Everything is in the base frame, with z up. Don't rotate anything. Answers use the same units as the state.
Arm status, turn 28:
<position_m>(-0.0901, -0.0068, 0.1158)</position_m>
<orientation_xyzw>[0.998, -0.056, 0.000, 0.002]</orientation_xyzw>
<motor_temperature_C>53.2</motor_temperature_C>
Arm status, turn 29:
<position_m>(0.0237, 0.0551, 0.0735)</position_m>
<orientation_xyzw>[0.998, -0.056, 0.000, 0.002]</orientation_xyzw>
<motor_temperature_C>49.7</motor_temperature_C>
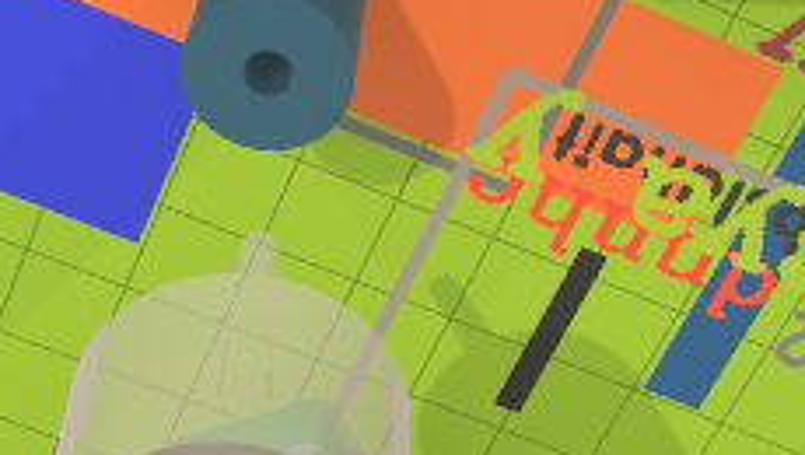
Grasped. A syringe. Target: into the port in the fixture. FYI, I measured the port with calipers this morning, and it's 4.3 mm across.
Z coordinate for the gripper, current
0.0735 m
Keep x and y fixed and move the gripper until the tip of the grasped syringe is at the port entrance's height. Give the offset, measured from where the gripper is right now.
(0.0000, 0.0000, -0.0157)
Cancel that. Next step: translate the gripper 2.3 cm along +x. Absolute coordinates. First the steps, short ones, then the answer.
Now at (0.0237, 0.0551, 0.0735)
Move by (0.0230, 0.0000, 0.0000)
x: 0.0237 + 0.0230 = 0.0467
y: 0.0551 + 0.0000 = 0.0551
z: 0.0735 + 0.0000 = 0.0735
=> (0.0467, 0.0551, 0.0735)
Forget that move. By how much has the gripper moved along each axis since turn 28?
(0.1138, 0.0619, -0.0423)
